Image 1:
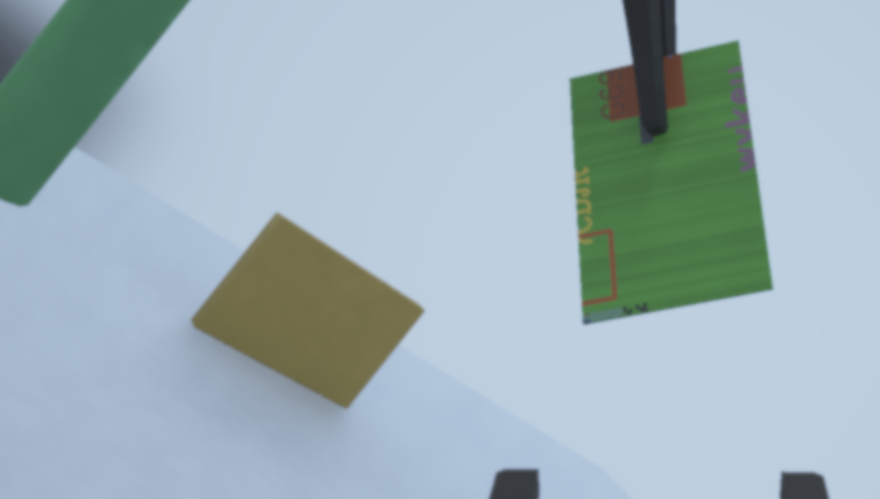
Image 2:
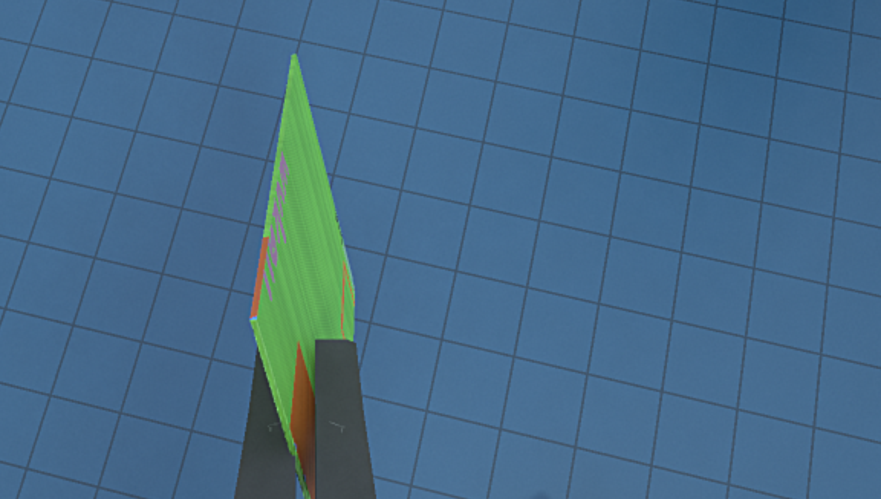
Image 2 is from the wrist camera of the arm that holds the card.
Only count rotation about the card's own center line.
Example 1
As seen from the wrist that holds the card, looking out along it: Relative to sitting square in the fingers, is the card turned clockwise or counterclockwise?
counterclockwise
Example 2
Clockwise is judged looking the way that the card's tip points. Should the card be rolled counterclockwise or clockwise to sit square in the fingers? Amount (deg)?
clockwise, 13°
